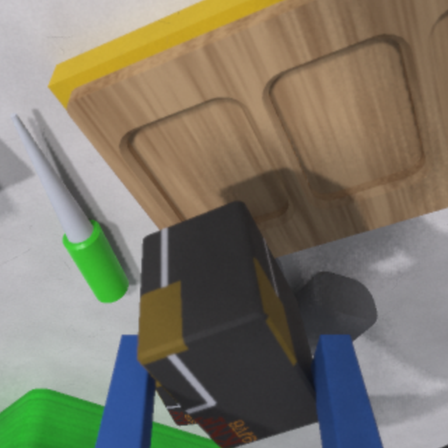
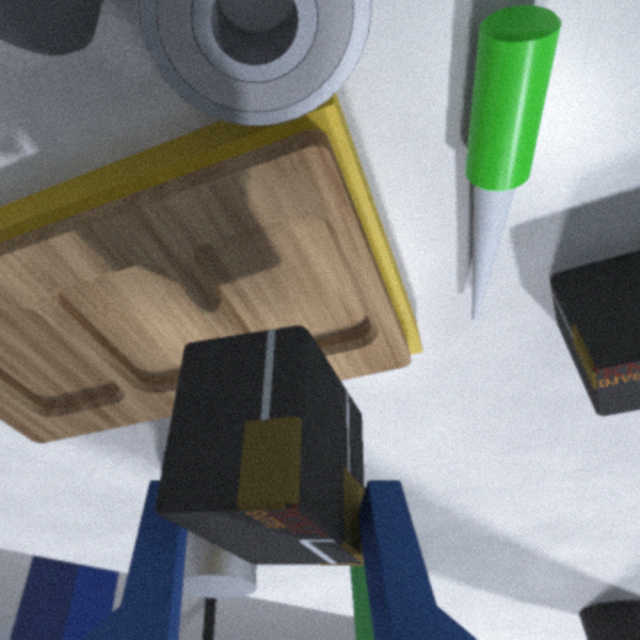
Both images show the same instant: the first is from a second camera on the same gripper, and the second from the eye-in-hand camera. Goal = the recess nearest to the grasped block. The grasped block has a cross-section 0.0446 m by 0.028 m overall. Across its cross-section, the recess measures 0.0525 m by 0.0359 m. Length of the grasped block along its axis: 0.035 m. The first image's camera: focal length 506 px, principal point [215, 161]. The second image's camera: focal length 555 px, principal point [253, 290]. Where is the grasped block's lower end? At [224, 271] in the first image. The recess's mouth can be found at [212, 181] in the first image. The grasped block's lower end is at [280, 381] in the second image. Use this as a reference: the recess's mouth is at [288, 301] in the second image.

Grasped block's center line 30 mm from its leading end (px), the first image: [238, 371]
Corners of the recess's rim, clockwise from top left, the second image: [184, 255], [319, 213], [376, 340], [265, 366]
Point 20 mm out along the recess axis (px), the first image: [214, 231]
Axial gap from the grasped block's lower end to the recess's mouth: 29.6 mm
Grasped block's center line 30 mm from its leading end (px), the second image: [271, 515]
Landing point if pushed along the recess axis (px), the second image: [279, 287]
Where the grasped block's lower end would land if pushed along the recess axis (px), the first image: [220, 194]
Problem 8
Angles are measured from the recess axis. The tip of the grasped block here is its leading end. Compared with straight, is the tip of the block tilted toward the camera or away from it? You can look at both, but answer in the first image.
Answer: The tip is tilted 6° away from the camera.
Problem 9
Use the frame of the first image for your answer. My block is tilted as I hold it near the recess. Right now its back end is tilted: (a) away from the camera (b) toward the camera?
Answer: b
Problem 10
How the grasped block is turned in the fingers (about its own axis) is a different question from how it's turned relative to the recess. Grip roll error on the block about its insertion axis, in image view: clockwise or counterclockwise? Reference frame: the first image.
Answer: counterclockwise
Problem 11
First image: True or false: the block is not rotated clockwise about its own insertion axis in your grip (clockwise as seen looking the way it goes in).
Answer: True
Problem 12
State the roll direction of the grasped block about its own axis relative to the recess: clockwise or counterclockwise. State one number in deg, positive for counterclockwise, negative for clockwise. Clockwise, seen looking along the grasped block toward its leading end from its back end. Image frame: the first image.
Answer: -1
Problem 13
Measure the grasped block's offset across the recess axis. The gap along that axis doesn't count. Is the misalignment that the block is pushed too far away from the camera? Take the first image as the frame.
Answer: Yes
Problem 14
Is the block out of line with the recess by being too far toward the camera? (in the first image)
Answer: No
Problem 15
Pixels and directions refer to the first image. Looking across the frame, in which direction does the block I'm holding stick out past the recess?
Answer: To the right.
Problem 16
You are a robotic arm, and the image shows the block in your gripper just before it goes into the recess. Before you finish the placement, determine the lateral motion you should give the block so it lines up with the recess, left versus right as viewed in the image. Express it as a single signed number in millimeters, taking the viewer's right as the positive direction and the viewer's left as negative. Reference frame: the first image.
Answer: -2.3 mm
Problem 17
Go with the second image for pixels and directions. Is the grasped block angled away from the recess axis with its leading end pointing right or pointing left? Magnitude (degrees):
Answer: Right, 4°
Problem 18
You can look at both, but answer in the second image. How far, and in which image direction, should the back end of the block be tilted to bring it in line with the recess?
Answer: 4° to the right
